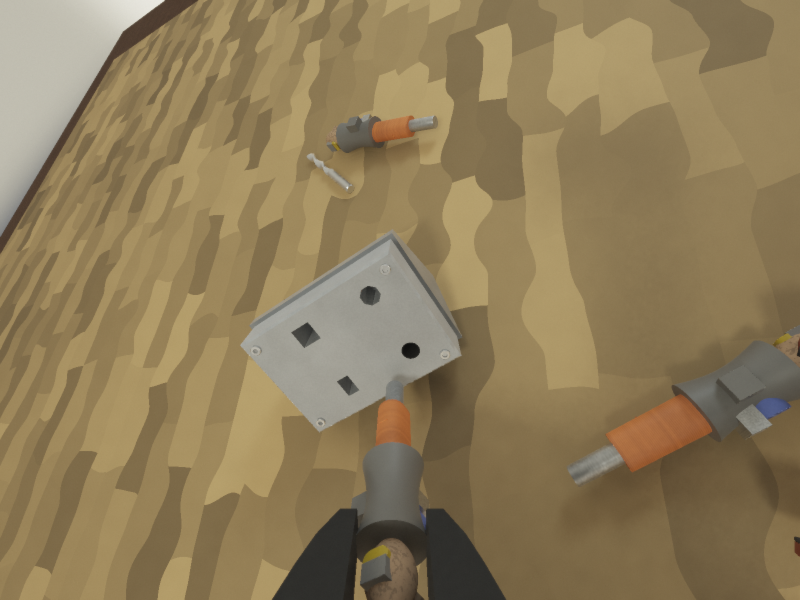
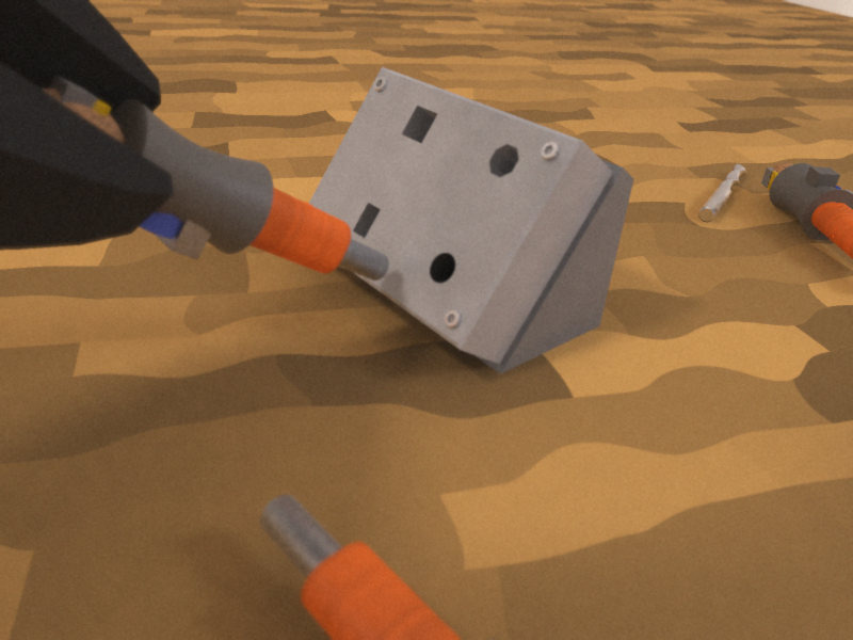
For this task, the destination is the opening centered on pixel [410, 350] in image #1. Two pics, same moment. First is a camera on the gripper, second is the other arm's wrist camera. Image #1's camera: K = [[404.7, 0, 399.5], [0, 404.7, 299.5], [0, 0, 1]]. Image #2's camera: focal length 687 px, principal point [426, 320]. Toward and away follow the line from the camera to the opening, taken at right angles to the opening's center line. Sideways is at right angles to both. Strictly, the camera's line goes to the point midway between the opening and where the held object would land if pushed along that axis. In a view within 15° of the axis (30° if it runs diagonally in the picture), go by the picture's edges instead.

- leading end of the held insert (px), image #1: [394, 387]
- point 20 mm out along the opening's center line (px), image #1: [410, 375]
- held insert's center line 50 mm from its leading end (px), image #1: [392, 476]
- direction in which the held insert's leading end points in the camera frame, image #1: [0.00, -0.39, 0.92]
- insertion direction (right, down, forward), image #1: [0.02, -0.39, 0.92]
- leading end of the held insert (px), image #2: [378, 267]
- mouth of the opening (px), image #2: [442, 267]
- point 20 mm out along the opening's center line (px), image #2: [393, 242]
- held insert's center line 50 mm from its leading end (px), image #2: [224, 200]
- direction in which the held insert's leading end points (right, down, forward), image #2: [0.59, 0.22, 0.77]
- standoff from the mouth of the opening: 7 mm
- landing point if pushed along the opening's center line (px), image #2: [394, 274]
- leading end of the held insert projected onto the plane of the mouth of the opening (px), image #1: [395, 378]
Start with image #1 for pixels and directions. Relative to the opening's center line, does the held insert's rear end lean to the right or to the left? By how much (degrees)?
right, 1.2 degrees
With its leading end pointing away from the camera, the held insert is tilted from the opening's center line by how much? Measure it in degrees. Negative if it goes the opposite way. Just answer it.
0.1
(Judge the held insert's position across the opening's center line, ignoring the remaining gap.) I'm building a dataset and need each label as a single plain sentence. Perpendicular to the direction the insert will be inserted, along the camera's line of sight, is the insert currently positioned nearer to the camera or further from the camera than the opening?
It is positioned further from the camera.
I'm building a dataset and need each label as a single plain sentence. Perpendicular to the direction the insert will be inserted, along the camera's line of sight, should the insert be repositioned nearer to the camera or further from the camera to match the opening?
It should be repositioned nearer to the camera.
